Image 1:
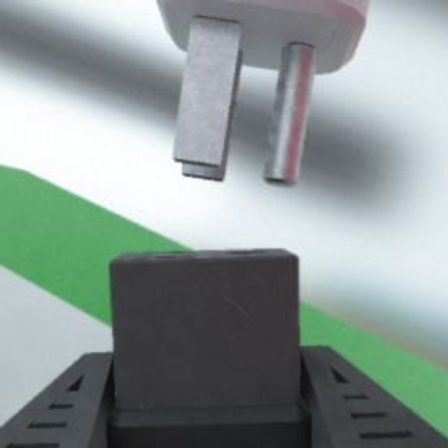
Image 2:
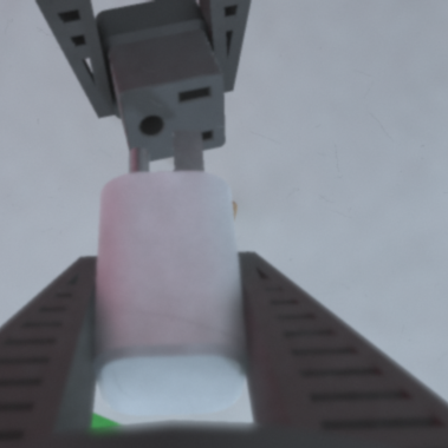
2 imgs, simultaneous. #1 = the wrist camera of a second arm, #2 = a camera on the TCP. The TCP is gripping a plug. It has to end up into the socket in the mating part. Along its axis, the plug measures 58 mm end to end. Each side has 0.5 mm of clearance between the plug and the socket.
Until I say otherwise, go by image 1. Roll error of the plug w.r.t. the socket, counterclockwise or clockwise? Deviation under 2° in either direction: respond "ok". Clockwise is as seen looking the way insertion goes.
clockwise
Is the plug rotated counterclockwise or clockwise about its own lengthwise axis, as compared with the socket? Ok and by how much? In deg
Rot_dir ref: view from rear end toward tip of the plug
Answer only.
clockwise, 4°
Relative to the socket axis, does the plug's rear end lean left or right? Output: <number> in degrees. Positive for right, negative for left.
10
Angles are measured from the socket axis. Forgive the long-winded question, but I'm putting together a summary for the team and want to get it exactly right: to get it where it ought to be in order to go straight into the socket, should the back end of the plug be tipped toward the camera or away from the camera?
Toward
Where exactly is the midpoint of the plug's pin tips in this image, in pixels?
[236, 178]
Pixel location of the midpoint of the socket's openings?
[203, 253]
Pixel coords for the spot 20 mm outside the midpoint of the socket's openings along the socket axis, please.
[198, 102]
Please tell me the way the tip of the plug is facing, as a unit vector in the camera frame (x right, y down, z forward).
[-0.15, 0.98, 0.12]
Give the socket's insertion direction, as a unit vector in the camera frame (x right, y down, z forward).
[0.03, 0.98, 0.21]
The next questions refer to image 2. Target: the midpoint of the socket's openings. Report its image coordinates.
[175, 121]
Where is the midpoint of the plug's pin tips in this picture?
[164, 152]
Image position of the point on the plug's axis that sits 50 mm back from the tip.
[170, 347]
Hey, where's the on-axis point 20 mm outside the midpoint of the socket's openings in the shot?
[194, 176]
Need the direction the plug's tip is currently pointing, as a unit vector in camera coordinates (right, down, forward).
[-0.03, -0.85, 0.53]
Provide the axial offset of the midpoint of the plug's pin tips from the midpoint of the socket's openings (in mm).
10.0 mm
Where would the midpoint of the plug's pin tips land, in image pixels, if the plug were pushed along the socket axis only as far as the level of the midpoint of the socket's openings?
[156, 125]
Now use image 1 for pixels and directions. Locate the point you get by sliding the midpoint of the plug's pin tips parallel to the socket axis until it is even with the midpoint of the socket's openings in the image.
[238, 252]
